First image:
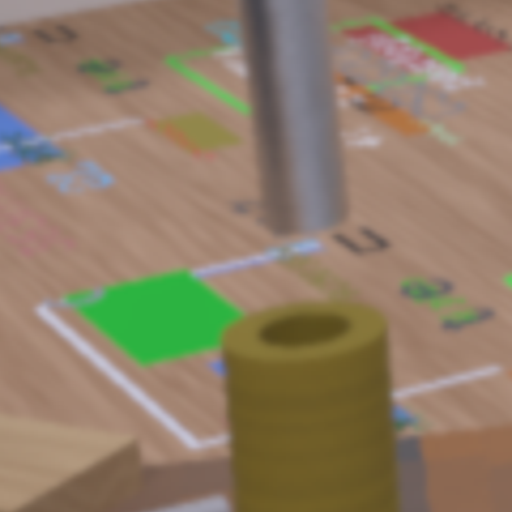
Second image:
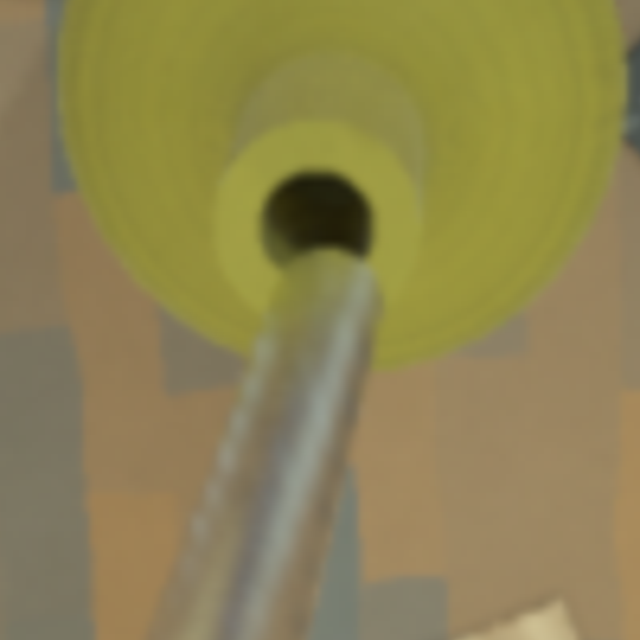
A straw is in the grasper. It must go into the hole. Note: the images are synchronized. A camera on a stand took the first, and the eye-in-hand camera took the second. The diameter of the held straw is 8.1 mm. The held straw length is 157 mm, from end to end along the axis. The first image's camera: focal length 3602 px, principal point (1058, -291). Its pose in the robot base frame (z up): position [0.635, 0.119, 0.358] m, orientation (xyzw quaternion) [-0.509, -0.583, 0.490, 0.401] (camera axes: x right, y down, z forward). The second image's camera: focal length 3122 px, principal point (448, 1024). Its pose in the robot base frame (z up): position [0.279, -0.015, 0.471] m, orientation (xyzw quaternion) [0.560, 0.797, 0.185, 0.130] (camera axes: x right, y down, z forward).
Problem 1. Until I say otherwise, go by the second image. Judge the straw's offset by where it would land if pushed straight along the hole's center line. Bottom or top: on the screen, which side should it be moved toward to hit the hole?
top
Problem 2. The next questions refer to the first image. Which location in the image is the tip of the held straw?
(307, 219)
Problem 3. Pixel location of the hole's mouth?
(304, 329)
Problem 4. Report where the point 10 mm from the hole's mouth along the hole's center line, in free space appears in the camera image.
(296, 229)
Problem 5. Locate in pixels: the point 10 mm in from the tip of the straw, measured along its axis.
(295, 117)
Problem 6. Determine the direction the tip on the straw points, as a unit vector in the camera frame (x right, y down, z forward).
[0.07, 0.97, 0.21]
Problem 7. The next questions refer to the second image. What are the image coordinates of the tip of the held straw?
(327, 305)
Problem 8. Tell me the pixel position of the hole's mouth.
(317, 227)
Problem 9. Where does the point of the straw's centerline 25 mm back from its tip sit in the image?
(299, 399)
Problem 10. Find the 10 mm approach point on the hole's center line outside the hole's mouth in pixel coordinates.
(311, 257)
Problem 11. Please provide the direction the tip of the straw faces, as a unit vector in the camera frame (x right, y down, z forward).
[0.04, -0.45, 0.89]
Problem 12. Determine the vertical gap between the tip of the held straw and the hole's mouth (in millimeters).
11.9 mm
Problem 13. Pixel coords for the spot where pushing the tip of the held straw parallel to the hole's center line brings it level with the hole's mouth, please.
(333, 268)
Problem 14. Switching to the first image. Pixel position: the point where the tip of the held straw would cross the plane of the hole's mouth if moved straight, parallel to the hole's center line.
(316, 340)
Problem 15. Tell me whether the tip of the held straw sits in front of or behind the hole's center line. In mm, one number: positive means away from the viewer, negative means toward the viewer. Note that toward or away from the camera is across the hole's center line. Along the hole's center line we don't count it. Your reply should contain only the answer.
-3.1
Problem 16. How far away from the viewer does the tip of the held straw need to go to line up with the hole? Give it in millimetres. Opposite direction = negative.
3.1
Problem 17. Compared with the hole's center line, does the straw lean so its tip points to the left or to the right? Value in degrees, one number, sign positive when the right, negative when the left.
2
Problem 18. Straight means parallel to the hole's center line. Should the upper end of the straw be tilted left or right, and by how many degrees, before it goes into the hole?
Right, 2 degrees
